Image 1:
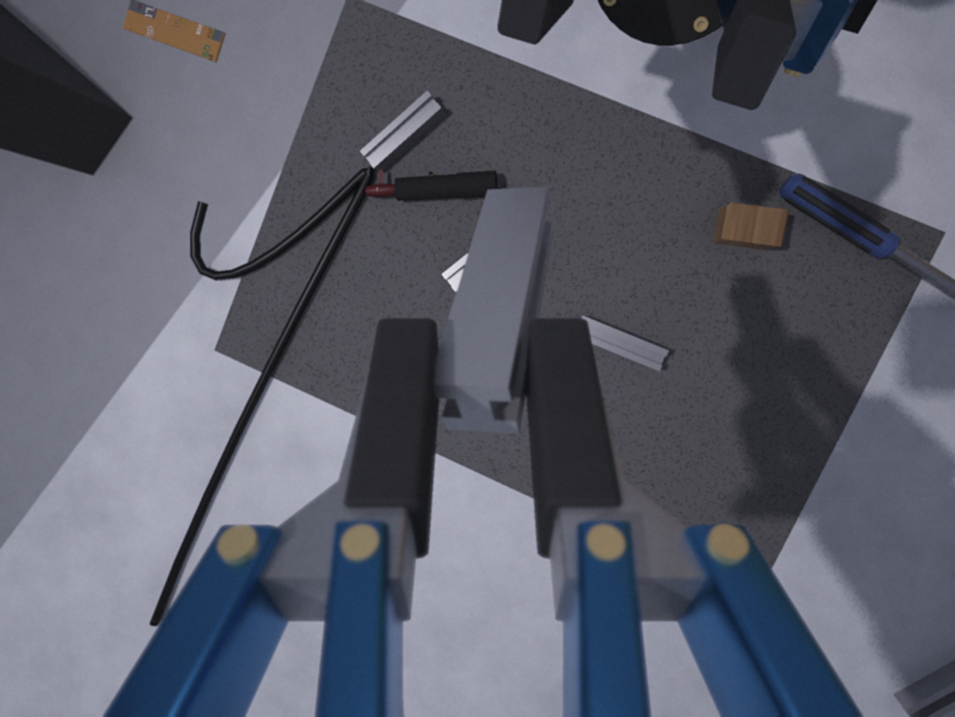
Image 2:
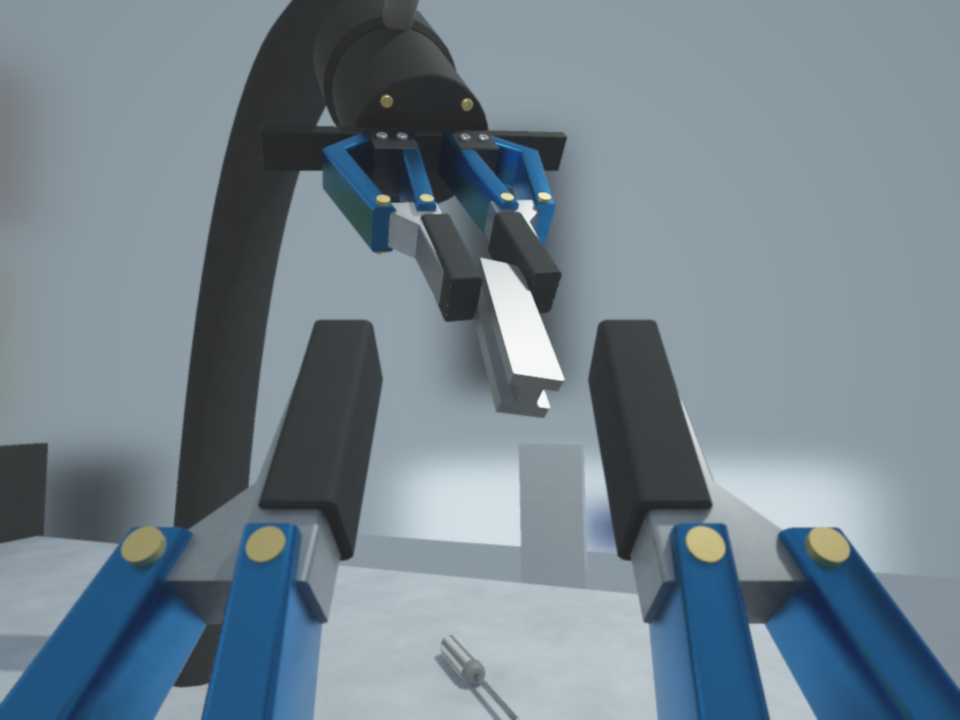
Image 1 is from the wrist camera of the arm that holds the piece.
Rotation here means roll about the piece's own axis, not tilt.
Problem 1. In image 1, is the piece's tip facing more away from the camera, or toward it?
Away

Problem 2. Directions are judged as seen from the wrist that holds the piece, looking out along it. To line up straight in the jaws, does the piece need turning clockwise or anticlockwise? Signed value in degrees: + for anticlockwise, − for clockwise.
-10

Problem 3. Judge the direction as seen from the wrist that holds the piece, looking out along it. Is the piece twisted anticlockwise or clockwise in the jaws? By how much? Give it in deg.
10° anticlockwise
